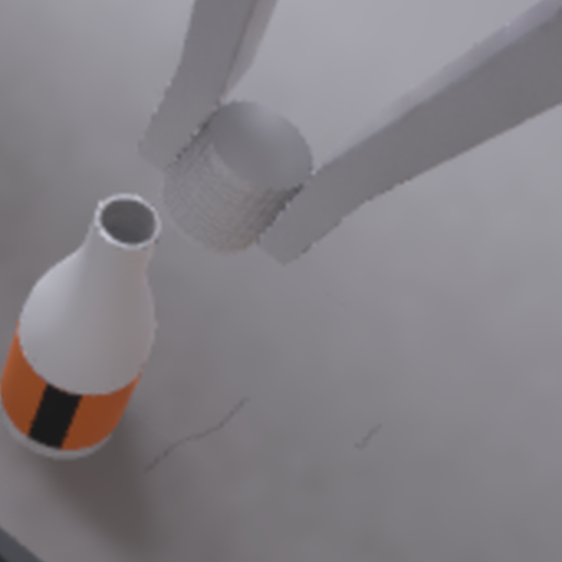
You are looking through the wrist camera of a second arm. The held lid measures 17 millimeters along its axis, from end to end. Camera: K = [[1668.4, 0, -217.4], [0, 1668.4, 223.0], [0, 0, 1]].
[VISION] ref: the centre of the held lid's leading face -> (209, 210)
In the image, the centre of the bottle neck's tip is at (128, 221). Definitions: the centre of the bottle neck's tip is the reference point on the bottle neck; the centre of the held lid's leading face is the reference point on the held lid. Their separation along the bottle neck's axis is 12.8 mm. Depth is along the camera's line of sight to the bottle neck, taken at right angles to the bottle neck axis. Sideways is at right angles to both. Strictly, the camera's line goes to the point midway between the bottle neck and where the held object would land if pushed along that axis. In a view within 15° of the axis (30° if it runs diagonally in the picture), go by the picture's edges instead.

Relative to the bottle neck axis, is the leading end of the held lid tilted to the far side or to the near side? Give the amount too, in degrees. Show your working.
If it were straight, the held lid would be seen about 38° from end-on
It's seen about 47° from end-on
Its upper end leans 47 - 38 = 9° to the far side, so its leading end points to the near side
Answer: 9° to the near side

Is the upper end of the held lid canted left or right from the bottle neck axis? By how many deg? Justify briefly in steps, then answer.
Leading end at (209, 210)
10 mm back along its center line: (238, 172)
If it were straight, that would be at (225, 174)
The difference has a component of 12.0 px right
At about 6.64 px/mm, that's 12.0 / 6.64 = 1.8 mm
Its upper end leans asin(1.8 / 10) = 10° that way, so its leading end points left
Answer: 10° right

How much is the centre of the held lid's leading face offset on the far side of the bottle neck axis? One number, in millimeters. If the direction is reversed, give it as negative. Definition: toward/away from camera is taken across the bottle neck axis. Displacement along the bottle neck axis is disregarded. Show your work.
Leading end at (209, 210), bottle neck at (128, 221)
Gap along the axis ≈ 12.8 mm
Pushed straight on, it lands at (189, 253)
Its miss has a component of 6.9 px to the near side
Scale that way ≈ 4.85 px/mm
Offset = 6.9 / 4.85 = 1.4 mm
Answer: -1.4

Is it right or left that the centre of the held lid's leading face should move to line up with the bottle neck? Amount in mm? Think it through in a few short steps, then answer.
Leading end at (209, 210), bottle neck at (128, 221)
Gap along the axis ≈ 12.8 mm
Pushed straight on, it lands at (189, 253)
Its miss has a component of 68.8 px right
Scale that way ≈ 6.13 px/mm
Offset = 68.8 / 6.13 = 11.2 mm
Answer: 11.2 mm left
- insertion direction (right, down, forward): [-0.04, 0.55, 0.83]
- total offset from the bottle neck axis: 11.3 mm
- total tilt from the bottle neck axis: 13°
